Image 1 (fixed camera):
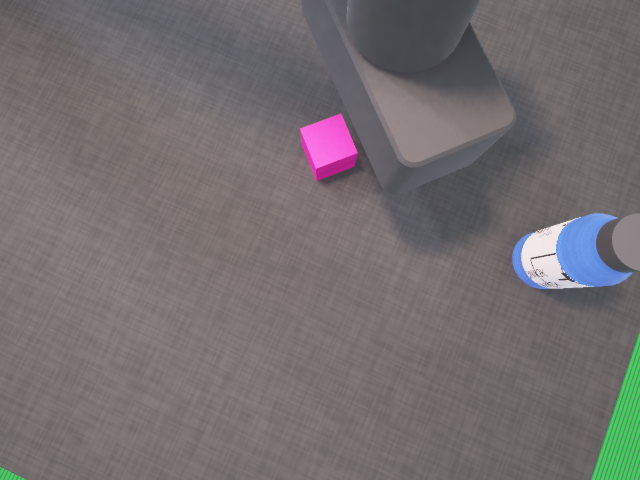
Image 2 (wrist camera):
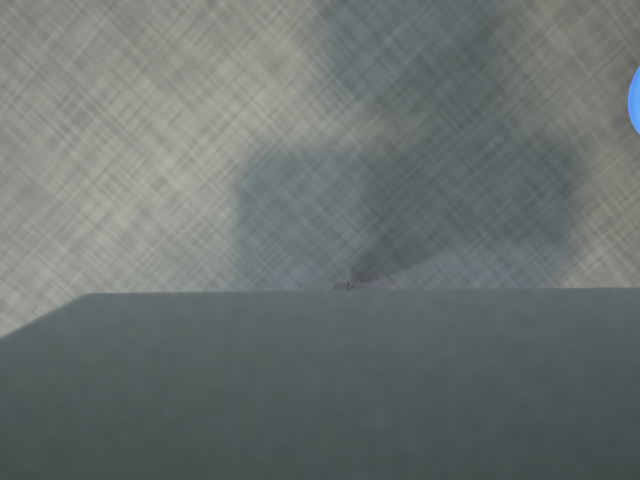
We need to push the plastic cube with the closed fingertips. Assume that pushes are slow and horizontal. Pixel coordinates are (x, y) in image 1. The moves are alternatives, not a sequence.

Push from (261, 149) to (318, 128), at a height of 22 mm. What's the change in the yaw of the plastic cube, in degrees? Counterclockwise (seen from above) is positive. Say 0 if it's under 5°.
-30

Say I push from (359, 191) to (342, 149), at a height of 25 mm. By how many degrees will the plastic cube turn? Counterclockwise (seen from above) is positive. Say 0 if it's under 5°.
18

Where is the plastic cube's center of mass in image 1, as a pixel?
(328, 148)

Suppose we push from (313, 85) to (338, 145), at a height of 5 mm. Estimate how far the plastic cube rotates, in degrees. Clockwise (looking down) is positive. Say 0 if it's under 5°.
33

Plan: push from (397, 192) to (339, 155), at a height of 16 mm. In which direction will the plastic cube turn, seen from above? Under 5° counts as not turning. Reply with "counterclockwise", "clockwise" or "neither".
counterclockwise

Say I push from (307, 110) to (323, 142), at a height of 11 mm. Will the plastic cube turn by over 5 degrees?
No

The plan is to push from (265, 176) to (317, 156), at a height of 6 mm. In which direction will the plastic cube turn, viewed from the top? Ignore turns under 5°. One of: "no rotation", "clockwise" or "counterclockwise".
no rotation

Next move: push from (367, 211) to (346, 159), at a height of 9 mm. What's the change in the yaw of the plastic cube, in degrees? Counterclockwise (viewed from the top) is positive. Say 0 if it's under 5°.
22

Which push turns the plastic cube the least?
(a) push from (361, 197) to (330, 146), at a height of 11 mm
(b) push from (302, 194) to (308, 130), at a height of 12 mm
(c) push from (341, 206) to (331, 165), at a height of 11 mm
(c)

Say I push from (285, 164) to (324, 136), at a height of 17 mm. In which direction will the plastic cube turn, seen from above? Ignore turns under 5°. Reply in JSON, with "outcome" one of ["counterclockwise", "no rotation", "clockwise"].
{"outcome": "clockwise"}
